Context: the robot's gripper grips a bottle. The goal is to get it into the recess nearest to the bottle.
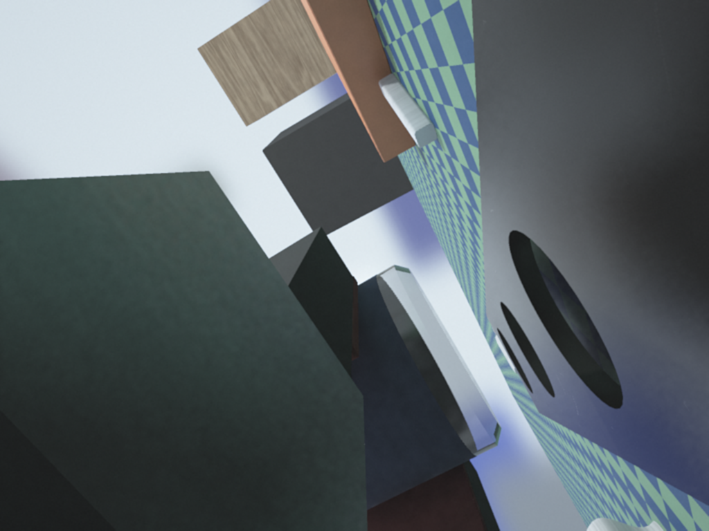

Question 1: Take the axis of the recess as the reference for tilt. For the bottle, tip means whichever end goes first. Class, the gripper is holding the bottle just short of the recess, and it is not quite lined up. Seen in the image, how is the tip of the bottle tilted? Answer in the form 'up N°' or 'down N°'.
up 3.9°
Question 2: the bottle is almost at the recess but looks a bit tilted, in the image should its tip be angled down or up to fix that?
its tip should be angled down.
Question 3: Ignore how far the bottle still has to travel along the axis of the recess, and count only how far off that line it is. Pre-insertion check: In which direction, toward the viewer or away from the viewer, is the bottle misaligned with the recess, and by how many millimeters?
Toward the viewer, 8.5 mm
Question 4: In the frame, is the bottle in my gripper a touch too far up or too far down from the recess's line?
up
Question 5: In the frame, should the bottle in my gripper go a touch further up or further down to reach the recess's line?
down
